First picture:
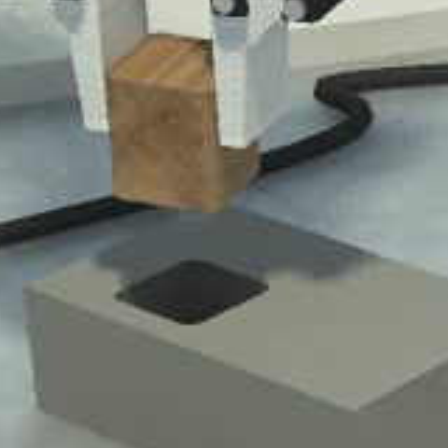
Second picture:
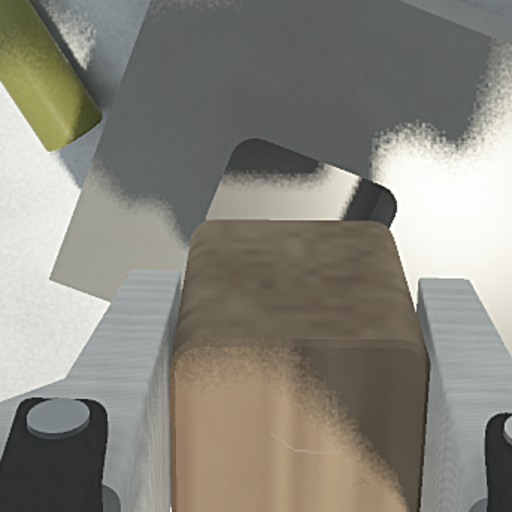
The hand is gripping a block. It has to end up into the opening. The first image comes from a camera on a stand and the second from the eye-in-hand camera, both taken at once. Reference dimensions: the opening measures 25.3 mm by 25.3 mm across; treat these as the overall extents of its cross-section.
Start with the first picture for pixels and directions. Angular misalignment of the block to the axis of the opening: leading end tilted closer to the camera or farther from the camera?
Farther
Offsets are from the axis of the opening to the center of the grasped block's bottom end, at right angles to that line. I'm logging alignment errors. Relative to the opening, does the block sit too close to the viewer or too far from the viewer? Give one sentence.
It sits too far from the viewer.
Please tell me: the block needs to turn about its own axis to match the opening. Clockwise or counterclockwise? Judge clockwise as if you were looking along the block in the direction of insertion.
Clockwise
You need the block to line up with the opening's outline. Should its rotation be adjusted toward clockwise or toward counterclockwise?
It should be adjusted toward clockwise.
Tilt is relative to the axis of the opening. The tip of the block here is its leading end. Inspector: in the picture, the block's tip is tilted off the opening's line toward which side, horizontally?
Left
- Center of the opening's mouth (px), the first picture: (192, 291)
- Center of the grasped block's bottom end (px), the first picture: (187, 183)
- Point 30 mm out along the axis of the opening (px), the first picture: (180, 161)
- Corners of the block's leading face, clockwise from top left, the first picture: (111, 197), (160, 152), (261, 169), (215, 215)
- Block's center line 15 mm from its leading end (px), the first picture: (183, 118)
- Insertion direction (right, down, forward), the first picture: [-0.01, 0.88, 0.47]
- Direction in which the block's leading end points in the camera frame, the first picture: [-0.04, 0.86, 0.50]
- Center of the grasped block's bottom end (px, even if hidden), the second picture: (291, 310)
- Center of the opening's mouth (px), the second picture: (290, 238)
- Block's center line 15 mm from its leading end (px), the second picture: (294, 378)
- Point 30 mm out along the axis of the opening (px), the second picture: (286, 340)
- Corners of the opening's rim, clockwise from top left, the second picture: (240, 130), (405, 194), (337, 340), (179, 282)
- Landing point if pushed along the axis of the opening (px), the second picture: (294, 231)
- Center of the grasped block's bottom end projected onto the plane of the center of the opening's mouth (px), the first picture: (196, 289)
